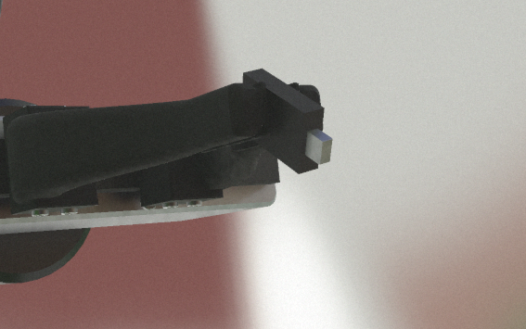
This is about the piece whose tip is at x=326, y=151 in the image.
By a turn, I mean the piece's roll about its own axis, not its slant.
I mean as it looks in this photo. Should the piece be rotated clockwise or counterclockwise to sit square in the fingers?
Clockwise
